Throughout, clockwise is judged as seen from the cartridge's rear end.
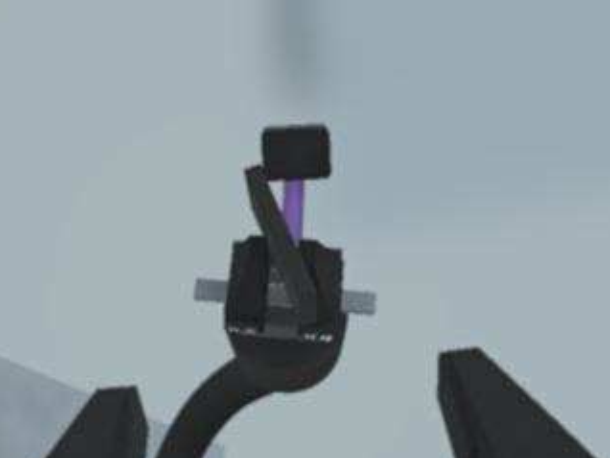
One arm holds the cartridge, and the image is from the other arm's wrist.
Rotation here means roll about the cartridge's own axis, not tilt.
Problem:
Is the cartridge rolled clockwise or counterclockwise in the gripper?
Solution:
Clockwise
